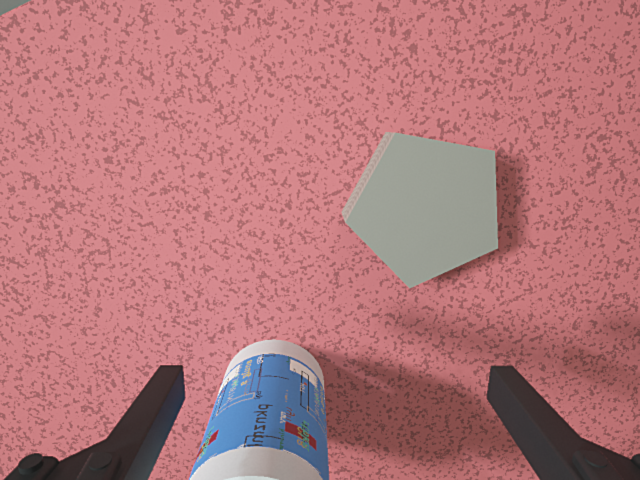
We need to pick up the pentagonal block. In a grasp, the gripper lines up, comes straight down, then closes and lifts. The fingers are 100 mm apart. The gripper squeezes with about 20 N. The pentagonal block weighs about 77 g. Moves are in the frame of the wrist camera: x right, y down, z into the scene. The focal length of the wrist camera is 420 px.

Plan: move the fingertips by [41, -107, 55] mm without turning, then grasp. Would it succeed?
No

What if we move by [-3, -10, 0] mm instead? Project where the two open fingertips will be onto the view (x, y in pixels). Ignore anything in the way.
[175, 350] and [479, 351]

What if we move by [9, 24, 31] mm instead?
[232, 417] and [481, 417]

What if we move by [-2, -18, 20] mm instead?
[195, 315] and [460, 317]

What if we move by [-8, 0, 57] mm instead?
[207, 340] and [421, 340]

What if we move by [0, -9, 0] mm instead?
[184, 355] and [488, 355]
